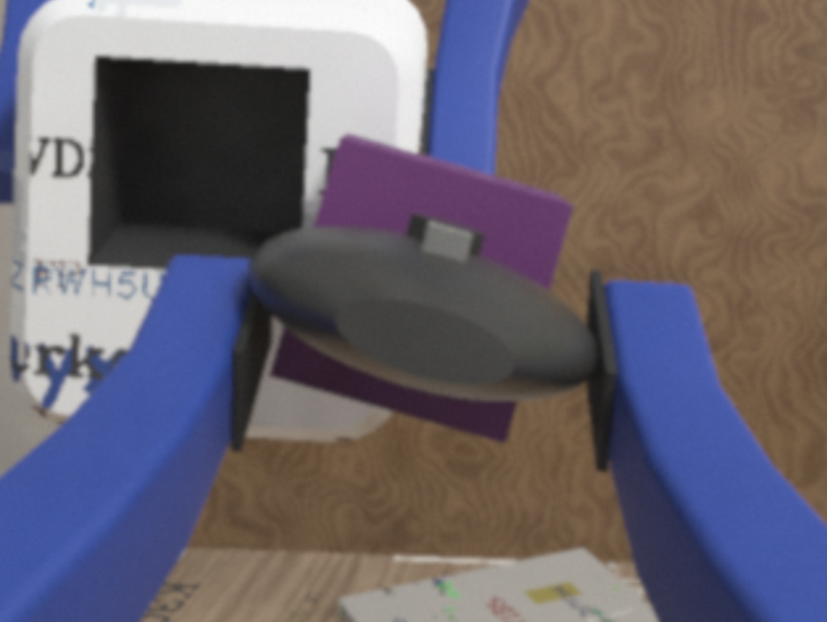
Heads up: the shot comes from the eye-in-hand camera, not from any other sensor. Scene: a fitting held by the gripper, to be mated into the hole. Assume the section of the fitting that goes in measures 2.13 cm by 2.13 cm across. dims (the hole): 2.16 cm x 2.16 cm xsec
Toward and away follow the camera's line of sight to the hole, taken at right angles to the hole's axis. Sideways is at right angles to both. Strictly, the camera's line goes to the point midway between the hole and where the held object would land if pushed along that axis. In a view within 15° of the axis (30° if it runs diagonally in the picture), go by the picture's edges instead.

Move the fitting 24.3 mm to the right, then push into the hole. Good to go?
No. That move goes the wrong way. Swing the fitting's rear end 11 deg further from the camera, pivoting on its tip. Turn it 13 deg anticlockwise, as seen from its rear end. Move the fitting 24.3 mm to the left. Then slide it straight in.

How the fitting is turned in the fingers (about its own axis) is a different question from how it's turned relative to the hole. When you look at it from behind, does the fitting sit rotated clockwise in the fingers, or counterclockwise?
clockwise

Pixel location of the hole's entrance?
(198, 167)

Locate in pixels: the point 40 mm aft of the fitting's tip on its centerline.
(424, 323)

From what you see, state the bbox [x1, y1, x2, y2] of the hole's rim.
[87, 55, 311, 278]

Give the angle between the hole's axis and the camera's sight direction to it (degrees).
16 deg

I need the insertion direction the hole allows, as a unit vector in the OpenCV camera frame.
[-0.01, -0.12, 0.99]

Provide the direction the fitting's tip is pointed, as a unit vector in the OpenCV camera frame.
[-0.05, 0.06, 1.00]

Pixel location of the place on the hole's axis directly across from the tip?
(191, 176)

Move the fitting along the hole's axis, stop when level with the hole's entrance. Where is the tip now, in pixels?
(422, 255)
